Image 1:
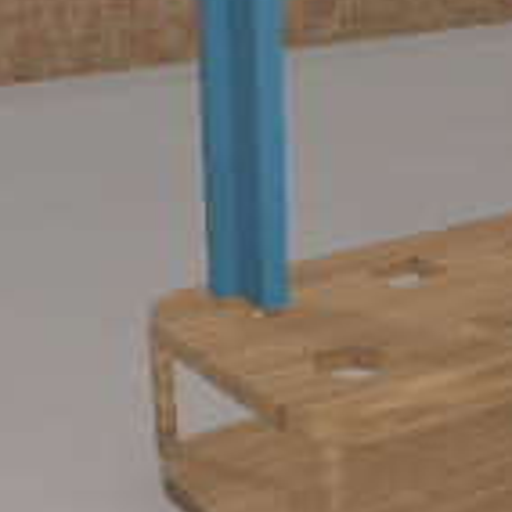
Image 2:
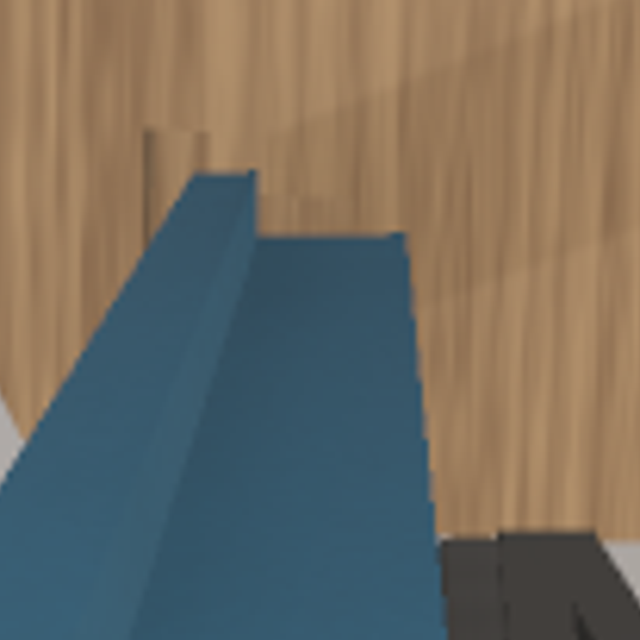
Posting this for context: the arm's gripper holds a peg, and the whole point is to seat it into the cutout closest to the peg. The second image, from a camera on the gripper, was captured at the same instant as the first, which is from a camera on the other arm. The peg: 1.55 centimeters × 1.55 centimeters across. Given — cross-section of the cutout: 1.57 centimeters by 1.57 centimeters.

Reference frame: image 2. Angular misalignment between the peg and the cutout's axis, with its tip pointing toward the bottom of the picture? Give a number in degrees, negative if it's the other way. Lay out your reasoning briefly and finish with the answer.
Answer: Tip at (301, 275)
50 mm back along its center line: (266, 470)
If it were straight, that would be at (220, 466)
The difference has a component of 3.3 px toward the bottom of the picture
At about 19.96 px/mm, that's 3.3 / 19.96 = 0.2 mm
Its back end leans asin(0.2 / 50) = 0° that way
Answer: 0

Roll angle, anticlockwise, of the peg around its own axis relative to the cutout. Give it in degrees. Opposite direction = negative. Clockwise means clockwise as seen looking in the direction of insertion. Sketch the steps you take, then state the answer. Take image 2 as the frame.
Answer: Across its tip, its midline runs from (196, 276) to (406, 275)
Matched to the cutout, that would run from (196, 272) to (406, 278)
So it's rolled about 2° anticlockwise
Answer: 2

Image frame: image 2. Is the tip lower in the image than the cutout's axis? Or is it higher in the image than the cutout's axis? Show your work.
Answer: Tip at (301, 275), cutout at (246, 236)
Gap along the axis ≈ 4.2 mm
Pushed straight in, it lands at (305, 265)
Its miss has a component of 28.4 px toward the bottom of the picture
Scale that way ≈ 13.15 px/mm
Offset = 28.4 / 13.15 = 2.2 mm
Answer: lower

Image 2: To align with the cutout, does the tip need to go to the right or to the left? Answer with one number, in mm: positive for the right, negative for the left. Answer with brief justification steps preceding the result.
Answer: Tip at (301, 275), cutout at (246, 236)
Gap along the axis ≈ 4.2 mm
Pushed straight in, it lands at (305, 265)
Its miss has a component of 59.3 px to the right
Scale that way ≈ 13.19 px/mm
Offset = 59.3 / 13.19 = 4.5 mm
Answer: -4.5
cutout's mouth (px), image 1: (256, 306)
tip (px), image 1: (257, 296)
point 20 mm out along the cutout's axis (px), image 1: (251, 220)
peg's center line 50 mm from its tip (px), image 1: (250, 72)
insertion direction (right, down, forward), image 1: [0.02, 0.96, 0.29]
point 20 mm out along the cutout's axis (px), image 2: (213, 287)
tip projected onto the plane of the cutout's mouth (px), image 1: (258, 314)
